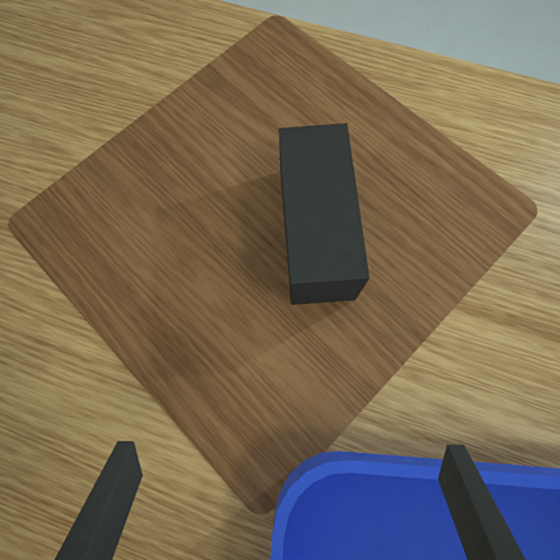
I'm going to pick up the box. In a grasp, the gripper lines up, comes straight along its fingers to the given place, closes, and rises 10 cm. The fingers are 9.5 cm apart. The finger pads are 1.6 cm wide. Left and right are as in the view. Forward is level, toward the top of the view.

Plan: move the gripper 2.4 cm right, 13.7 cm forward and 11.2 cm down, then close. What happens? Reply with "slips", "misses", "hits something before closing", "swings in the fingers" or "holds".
holds

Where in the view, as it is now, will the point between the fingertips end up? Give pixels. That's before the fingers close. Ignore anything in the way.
(322, 219)
